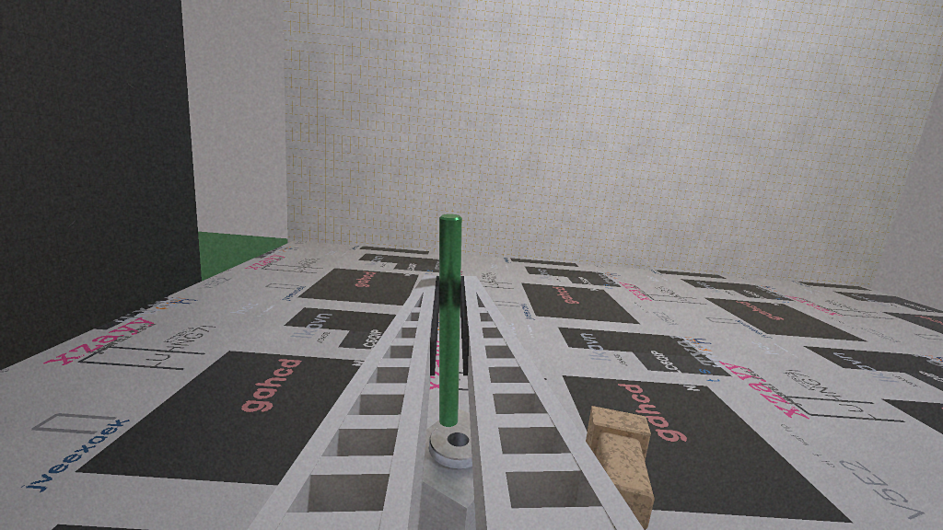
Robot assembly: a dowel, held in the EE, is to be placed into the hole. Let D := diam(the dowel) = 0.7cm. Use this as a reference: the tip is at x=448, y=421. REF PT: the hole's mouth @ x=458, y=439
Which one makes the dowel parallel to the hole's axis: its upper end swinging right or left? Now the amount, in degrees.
Right, 3°
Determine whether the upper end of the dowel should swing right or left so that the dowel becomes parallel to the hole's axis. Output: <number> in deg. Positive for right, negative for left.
+3
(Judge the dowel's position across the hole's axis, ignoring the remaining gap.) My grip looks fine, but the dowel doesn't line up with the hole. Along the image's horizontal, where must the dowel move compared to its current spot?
To the right of it.
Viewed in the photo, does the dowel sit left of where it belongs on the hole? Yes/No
Yes
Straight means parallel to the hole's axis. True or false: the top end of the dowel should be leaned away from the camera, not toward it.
True
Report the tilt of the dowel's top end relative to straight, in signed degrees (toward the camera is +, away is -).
+5°
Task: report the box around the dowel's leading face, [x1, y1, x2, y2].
[440, 416, 456, 427]
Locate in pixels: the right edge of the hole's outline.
x=469, y=440
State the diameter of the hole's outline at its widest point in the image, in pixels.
22 px
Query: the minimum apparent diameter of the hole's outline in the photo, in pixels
14 px
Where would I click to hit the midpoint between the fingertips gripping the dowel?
x=450, y=289
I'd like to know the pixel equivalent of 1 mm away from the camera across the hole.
1.8
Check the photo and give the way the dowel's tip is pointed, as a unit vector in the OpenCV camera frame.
[-0.03, 0.94, 0.33]
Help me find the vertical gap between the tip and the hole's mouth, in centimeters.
0.74 cm
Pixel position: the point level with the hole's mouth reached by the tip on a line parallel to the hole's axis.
x=447, y=439
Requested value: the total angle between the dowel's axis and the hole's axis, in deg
6°
